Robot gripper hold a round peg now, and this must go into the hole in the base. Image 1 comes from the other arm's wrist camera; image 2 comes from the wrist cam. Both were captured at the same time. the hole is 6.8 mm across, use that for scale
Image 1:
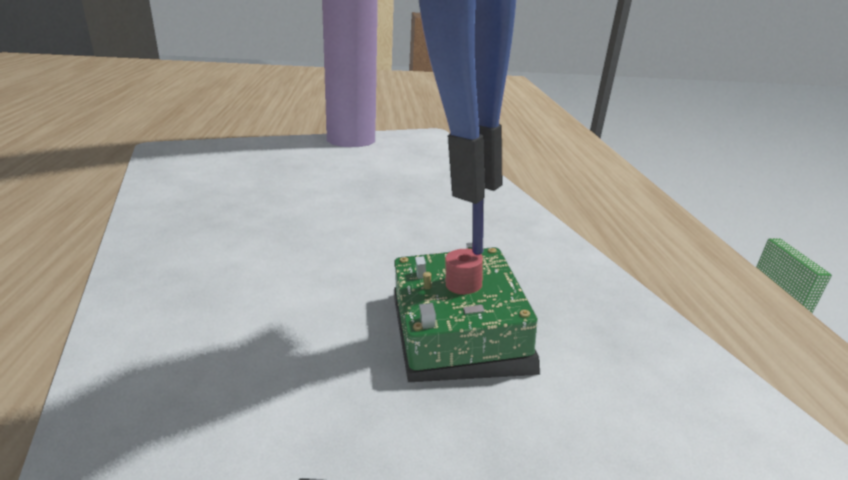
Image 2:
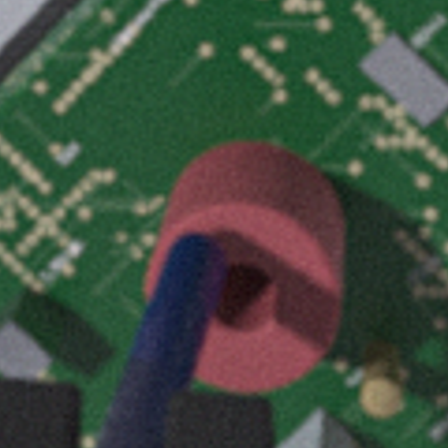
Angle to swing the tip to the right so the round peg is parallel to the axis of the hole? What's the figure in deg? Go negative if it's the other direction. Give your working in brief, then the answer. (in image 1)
Tip at (477, 254)
20 mm back along its center line: (477, 217)
If it were straight, that would be at (478, 218)
The difference has a component of 0.2 px to the left
At about 2.13 px/mm, that's 0.2 / 2.13 = 0.1 mm
Its back end leans asin(0.1 / 20) = 0° that way
=> 0
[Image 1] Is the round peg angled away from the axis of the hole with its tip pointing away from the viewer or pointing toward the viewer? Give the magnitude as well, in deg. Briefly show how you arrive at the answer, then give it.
Tip at (477, 254)
20 mm back along its center line: (477, 217)
If it were straight, that would be at (478, 218)
The difference has a component of 1.3 px away from the viewer
At about 0.96 px/mm, that's 1.3 / 0.96 = 1.4 mm
Its back end leans asin(1.4 / 20) = 4° that way, so its tip points toward the viewer
=> 4 deg toward
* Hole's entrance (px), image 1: (464, 257)
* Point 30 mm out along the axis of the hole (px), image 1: (464, 202)
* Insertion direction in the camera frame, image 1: [0.04, 0.87, 0.49]
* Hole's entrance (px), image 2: (242, 300)
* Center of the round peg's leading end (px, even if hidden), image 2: (200, 248)
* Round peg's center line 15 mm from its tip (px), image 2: (171, 336)
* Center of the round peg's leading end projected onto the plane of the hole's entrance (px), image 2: (202, 241)
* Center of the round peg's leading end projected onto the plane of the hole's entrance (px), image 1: (477, 257)
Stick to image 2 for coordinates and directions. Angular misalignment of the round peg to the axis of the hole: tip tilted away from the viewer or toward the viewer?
Toward
